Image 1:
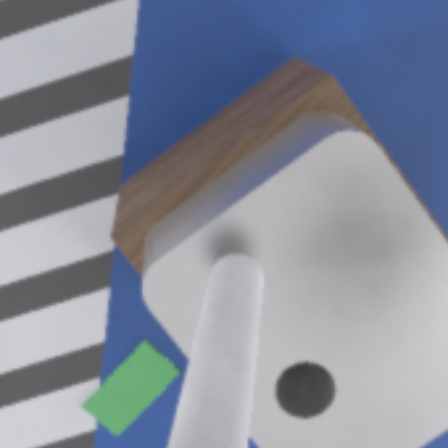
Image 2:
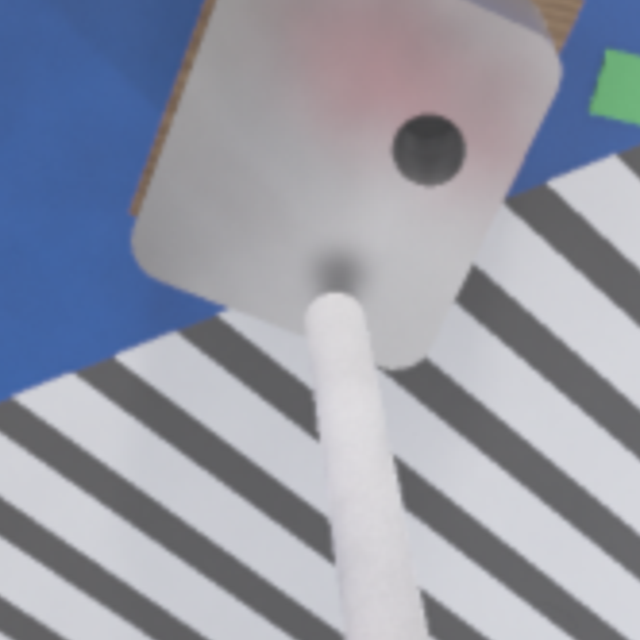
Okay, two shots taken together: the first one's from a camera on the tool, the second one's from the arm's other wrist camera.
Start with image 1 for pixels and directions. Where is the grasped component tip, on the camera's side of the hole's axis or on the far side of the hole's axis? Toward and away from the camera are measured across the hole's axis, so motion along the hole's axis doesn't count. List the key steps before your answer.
Image 1: leading end at (237, 278), hole at (305, 390)
Image 2: leading end at (334, 319), hole at (429, 150)
Let g be the gap along the axis, d the offset away from image 1's camera, and s the offset to the right in image 1
s ≈ -5.9 mm
In image 1 it looks -23.2 mm out along the axis: 0.43 g + 0.9 d + 0.03 s = -23.2
In image 2 it looks 27.6 mm out along the axis: 0.29 g - 0.69 d - 0.66 s = 27.6
Solving: g = 9.8 mm, d = -30.2 mm
Answer: camera's side
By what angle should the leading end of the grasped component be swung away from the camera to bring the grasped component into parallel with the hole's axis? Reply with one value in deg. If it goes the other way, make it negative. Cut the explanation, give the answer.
1
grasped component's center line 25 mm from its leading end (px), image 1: (227, 335)
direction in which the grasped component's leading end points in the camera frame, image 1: [0.14, -0.27, 0.95]
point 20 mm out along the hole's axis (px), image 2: (430, 189)
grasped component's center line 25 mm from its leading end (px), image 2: (347, 398)
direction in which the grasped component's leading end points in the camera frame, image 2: [-0.16, -0.54, 0.83]
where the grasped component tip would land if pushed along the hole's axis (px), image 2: (337, 296)
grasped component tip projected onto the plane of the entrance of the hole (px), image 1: (233, 263)
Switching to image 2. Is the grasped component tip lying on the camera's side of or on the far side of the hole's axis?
far side
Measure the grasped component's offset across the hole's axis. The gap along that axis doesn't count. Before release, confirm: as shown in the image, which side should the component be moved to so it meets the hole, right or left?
Right
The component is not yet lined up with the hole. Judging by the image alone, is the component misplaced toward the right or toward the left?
Toward the left
